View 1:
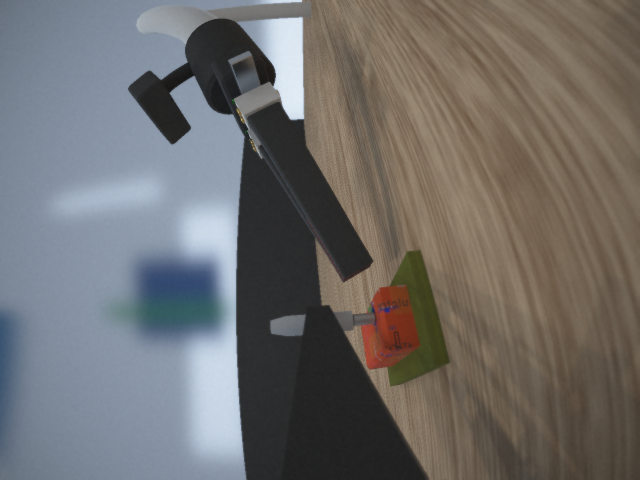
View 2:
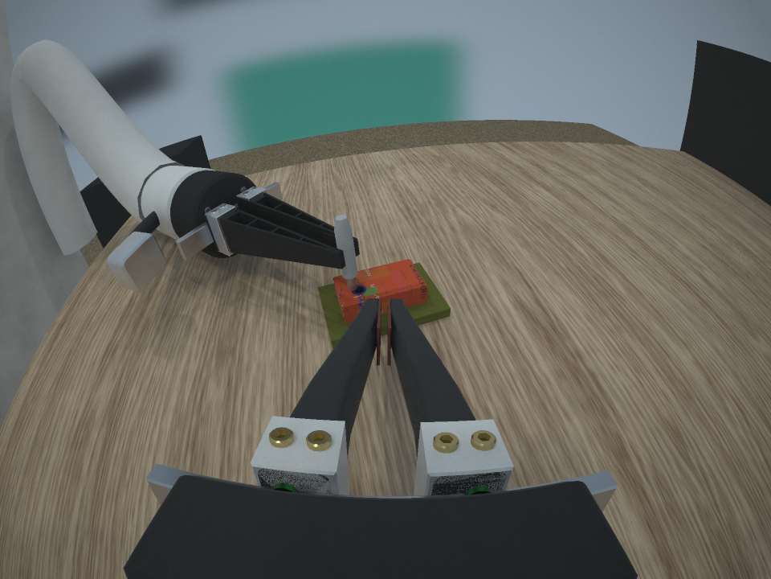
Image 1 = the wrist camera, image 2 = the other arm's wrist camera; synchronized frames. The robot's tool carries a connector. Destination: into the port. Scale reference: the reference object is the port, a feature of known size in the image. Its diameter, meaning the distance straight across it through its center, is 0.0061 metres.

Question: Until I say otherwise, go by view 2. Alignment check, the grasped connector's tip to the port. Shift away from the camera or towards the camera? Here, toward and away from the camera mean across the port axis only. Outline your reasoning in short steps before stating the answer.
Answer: View 2: tip at (352, 289), port at (359, 289)
View 1: tip at (375, 317), port at (373, 316)
Let g be the gap along the axis, d the offset away from view 2's camera, and s the offset to the right in view 2
s ≈ -3.5 mm
In view 2 it looks 1.1 mm out along the axis: 0.77 g + 0.64 d + 0.01 s = 1.1
In view 1 it looks 0.9 mm across the axis (down is positive): 0.98 d + 0.18 s = 0.9
Solving: g = 0.2 mm, d = 1.6 mm
Answer: Towards
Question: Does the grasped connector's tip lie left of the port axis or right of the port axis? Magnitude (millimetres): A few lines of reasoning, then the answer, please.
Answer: Tip at (352, 289), port at (359, 289)
Gap along the axis ≈ 0.2 mm
Pushed straight in, it lands at (352, 289)
Its miss has a component of 6.1 px left
Scale that way ≈ 1.7 px/mm
Offset = 6.1 / 1.7 = 3.6 mm
Answer: Left, 3.6 mm
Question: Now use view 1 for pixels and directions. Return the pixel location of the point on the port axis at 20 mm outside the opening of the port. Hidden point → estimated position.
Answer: (331, 320)
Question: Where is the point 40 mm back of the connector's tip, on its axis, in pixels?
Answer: (287, 326)
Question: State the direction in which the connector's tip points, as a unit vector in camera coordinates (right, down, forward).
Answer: [1.00, -0.07, 0.06]
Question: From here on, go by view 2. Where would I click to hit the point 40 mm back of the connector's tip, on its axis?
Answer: (342, 229)
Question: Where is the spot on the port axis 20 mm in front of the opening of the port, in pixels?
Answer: (354, 262)
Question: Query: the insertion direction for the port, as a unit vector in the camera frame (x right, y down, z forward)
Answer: [0.07, 0.76, 0.64]
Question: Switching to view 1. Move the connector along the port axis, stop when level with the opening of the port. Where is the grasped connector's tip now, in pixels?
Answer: (375, 317)
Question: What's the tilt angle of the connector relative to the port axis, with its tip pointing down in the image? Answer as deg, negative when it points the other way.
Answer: 0
